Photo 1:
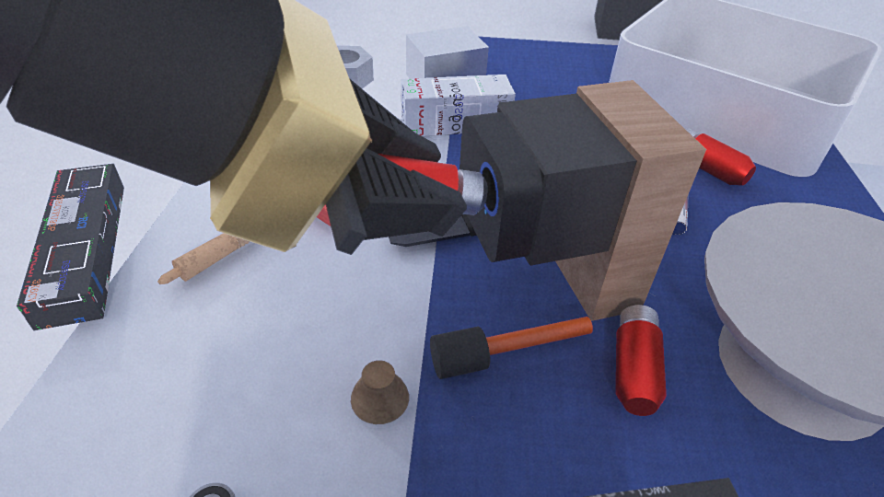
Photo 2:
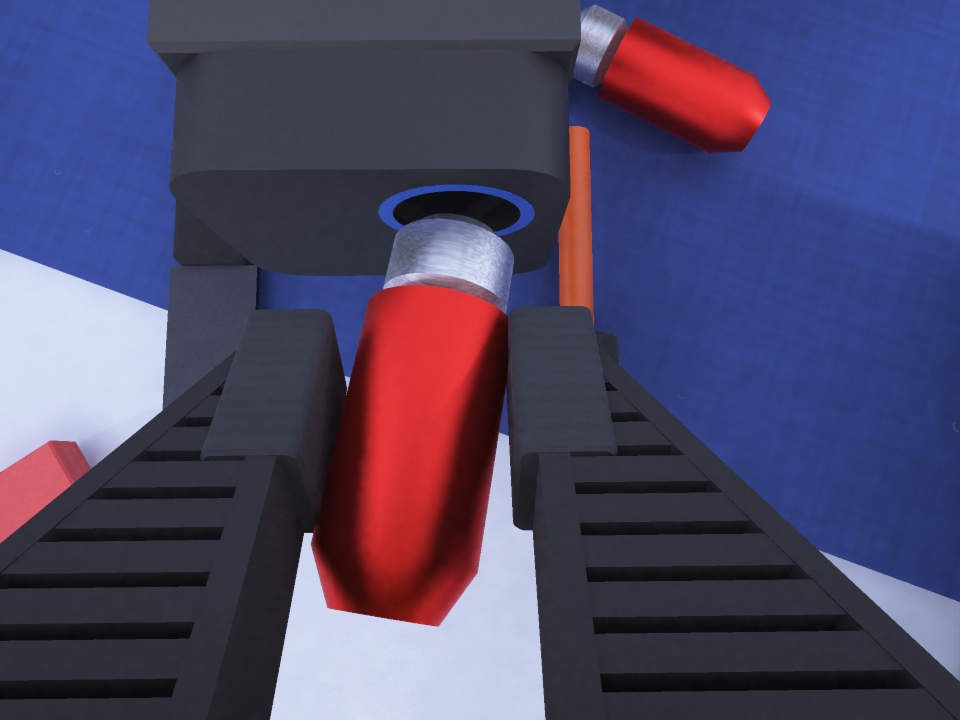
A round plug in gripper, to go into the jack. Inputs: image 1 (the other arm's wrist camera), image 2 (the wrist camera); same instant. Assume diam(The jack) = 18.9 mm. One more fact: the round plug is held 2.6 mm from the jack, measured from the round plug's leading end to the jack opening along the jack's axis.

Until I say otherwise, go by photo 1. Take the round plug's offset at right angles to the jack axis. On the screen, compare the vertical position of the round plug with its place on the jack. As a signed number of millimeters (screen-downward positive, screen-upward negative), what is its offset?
+2 mm
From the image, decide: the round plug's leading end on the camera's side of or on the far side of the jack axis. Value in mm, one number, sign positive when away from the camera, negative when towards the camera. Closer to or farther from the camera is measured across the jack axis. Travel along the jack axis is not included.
2
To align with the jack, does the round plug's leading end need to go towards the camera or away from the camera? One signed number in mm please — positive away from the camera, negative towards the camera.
-2
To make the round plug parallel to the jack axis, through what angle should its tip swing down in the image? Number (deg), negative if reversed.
-16
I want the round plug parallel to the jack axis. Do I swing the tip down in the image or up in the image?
Up
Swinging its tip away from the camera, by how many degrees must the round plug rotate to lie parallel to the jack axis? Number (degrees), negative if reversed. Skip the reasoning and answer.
-1
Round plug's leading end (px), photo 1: (482, 194)
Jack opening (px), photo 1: (488, 189)
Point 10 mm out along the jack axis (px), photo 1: (466, 192)
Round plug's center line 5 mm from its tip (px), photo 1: (471, 193)
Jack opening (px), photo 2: (456, 215)
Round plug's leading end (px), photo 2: (457, 237)
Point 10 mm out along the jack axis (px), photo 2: (456, 280)
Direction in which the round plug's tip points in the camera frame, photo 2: [0.15, -0.92, 0.36]
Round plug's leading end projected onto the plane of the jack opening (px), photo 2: (457, 220)
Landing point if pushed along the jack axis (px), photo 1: (488, 193)
